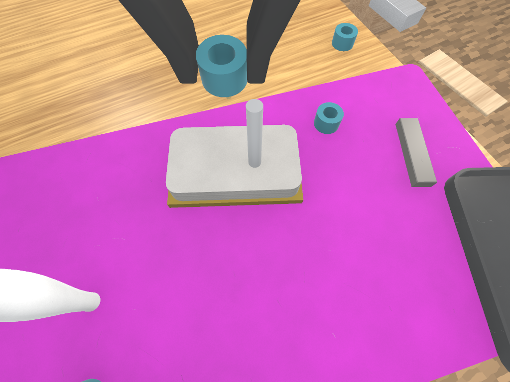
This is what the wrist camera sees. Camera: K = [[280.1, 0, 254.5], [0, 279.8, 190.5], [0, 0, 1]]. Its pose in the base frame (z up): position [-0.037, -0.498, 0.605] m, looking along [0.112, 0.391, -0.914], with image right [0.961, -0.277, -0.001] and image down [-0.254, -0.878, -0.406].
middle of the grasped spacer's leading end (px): (224, 78)
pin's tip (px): (254, 105)
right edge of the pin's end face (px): (263, 105)
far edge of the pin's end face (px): (253, 98)
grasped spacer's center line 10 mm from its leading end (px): (222, 64)
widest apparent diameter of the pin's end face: 17 px
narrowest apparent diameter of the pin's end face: 14 px
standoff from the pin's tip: 19.4 mm
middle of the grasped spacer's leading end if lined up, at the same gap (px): (254, 80)
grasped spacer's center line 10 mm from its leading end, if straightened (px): (222, 62)
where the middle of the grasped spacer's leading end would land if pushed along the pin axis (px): (228, 104)
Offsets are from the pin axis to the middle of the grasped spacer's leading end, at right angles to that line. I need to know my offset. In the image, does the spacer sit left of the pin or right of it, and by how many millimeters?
Left of it, 15.4 mm
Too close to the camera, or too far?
Too far.
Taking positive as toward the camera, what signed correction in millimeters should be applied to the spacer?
+2.3 mm
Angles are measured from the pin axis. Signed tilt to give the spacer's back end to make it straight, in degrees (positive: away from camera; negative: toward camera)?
+4.3°
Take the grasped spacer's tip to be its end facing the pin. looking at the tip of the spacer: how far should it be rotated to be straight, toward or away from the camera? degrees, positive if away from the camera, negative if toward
-4.3°
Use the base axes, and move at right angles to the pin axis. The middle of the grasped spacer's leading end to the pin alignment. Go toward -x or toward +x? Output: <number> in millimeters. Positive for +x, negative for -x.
+14.6
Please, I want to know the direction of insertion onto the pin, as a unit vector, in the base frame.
[0.00, 0.00, -1.00]
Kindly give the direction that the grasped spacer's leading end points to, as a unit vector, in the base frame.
[0.01, 0.07, -1.00]
